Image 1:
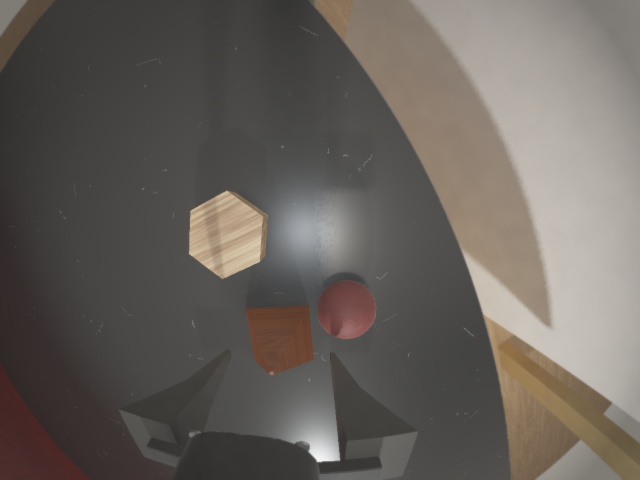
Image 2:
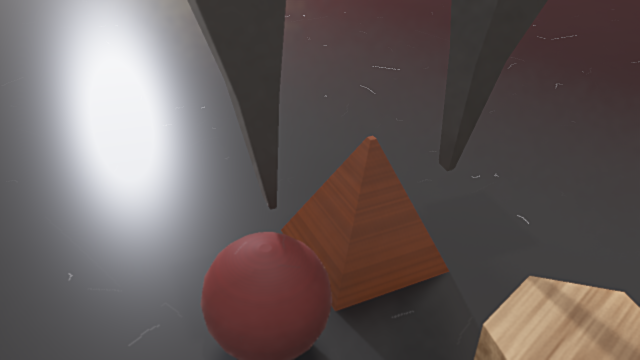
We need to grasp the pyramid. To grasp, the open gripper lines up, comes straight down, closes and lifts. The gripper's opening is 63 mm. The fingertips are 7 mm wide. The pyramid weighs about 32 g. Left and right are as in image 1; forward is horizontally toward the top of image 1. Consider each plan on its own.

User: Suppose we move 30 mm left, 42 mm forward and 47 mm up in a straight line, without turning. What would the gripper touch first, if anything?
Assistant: Nothing

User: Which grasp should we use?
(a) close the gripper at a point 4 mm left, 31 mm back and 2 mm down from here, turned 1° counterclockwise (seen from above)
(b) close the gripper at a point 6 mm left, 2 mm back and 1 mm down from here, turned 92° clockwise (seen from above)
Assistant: (b)

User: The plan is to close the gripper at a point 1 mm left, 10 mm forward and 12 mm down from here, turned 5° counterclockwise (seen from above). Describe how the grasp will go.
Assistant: A finger hits the ball on the way in.

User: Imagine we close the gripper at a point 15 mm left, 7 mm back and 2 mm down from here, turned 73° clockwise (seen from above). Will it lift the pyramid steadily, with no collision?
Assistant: No.

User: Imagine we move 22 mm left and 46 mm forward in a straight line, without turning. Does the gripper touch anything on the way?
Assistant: No.

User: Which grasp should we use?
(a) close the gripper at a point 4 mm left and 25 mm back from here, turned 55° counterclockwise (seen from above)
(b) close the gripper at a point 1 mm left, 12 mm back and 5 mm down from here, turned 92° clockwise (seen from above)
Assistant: (b)
